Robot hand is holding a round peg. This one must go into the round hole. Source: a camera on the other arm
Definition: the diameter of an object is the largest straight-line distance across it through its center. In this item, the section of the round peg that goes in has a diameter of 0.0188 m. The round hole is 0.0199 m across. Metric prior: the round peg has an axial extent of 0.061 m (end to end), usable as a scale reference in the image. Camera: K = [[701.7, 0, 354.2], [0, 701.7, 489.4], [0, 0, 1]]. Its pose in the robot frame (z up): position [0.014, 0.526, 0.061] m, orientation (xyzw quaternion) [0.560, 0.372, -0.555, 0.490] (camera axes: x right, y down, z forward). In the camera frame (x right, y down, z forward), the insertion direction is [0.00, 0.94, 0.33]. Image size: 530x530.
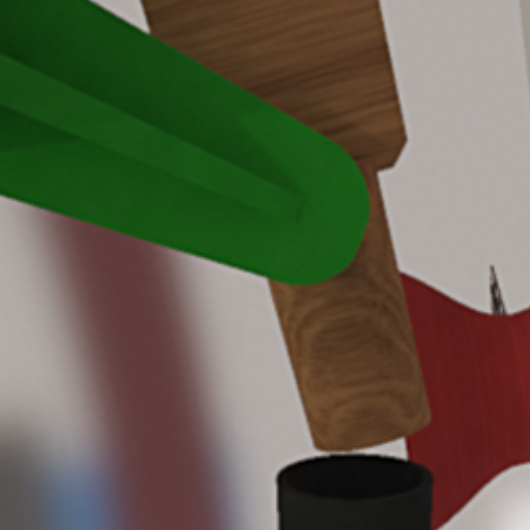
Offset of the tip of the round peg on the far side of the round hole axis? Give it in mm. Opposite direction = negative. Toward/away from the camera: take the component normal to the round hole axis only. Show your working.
Tip at (371, 430), round hole at (354, 475)
Gap along the axis ≈ 3.8 mm
Pushed straight in, it lands at (371, 453)
Its miss has a component of 21.4 px away from the camera
Scale that way ≈ 1.97 px/mm
Offset = 21.4 / 1.97 = 10.9 mm
Answer: 10.9
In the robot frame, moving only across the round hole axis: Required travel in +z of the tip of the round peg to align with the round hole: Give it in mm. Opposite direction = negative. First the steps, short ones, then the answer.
Move right ≈ -2.5 mm, along [0.11, -0.12, -0.99]
Move away from the camera ≈ -10.8 mm, along [-0.56, -0.83, 0.03]
z: -2.5 × -0.99 + -10.8 × 0.03 = 2.2 mm
Answer: 2.2
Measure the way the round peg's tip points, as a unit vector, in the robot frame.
[0.82, -0.56, -0.09]
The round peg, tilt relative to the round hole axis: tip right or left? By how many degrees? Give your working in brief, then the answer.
Tip at (371, 430)
50 mm back along its center line: (282, 74)
If it were straight, that would be at (375, 61)
The difference has a component of 92.2 px left
At about 7.58 px/mm, that's 92.2 / 7.58 = 12.2 mm
Its back end leans asin(12.2 / 50) = 14° that way, so its tip points right
Answer: right, 14 deg
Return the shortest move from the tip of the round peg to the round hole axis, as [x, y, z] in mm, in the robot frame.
[5.8, 9.3, 2.1]
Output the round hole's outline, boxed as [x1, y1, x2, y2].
[284, 455, 424, 498]
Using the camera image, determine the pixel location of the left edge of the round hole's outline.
(285, 474)
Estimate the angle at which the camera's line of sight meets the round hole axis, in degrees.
72 deg
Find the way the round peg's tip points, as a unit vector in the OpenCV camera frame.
[0.24, 0.91, 0.32]
